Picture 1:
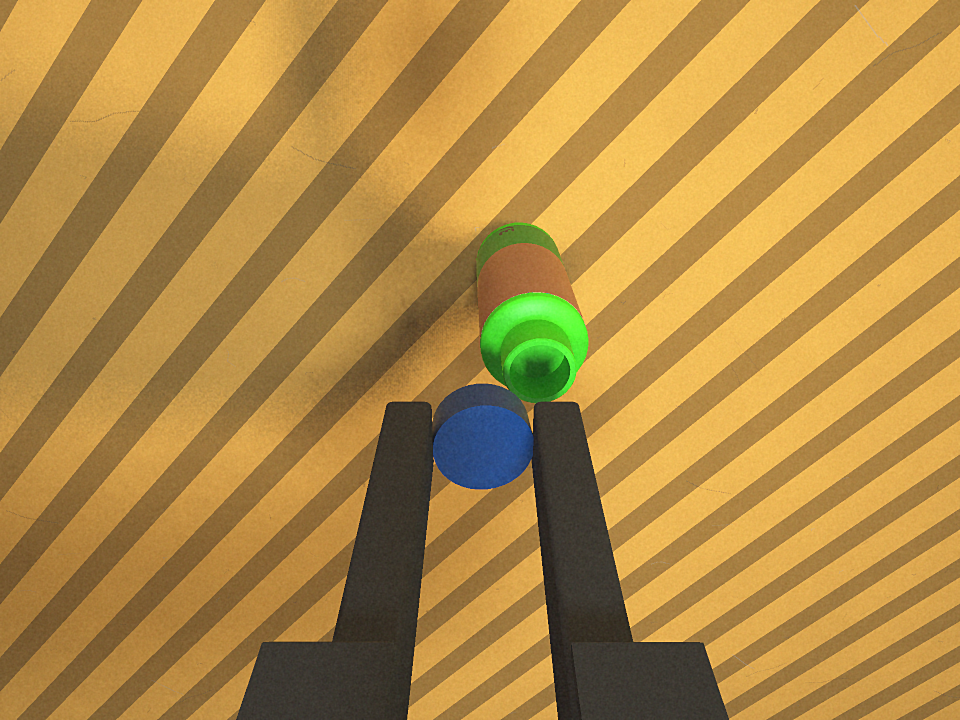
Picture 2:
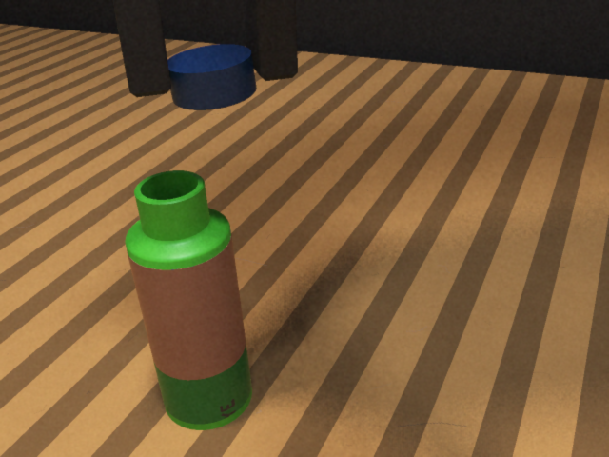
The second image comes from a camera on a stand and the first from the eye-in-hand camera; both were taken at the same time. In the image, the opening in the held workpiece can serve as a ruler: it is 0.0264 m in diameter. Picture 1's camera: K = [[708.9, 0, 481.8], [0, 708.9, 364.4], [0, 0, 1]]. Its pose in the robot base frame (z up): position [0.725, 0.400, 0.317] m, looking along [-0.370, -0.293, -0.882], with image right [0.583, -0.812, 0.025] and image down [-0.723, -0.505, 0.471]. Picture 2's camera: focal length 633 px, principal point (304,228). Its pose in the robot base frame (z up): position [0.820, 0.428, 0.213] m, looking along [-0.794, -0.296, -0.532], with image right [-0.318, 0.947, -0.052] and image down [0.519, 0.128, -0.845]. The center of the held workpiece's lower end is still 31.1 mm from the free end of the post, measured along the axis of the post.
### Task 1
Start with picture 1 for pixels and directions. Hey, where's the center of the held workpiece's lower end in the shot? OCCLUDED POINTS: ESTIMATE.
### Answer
(480,424)

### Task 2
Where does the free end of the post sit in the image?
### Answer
(539,372)

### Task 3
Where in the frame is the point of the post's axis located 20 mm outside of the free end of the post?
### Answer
(546,402)

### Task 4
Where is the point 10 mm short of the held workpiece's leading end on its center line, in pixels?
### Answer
(483,443)

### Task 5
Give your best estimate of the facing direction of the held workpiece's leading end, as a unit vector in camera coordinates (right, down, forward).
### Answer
[-0.08, -0.47, 0.88]

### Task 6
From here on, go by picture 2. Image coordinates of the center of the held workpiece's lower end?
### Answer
(215,93)

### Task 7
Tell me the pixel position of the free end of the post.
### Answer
(169,185)

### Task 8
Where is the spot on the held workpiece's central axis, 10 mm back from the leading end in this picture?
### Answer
(209,65)

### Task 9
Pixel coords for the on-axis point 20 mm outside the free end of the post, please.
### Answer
(159,134)

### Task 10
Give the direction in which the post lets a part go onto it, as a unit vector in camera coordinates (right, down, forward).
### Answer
[0.05, 0.85, 0.53]

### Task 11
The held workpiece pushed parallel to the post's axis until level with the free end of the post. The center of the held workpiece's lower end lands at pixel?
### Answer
(225,174)

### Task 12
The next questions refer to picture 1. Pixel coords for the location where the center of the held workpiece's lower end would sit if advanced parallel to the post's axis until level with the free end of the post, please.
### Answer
(478,374)

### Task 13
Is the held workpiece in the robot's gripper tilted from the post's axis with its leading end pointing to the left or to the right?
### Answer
left

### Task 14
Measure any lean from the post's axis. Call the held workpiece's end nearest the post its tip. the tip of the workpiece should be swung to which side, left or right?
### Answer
right

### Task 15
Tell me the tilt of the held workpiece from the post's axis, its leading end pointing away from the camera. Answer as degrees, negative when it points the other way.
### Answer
-0.4

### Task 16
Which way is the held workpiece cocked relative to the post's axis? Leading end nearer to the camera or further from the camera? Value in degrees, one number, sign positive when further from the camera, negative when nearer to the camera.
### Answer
-0.4

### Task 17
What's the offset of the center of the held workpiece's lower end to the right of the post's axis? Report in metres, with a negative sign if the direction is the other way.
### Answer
-0.021

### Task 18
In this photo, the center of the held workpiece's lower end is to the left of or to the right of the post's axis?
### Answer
left
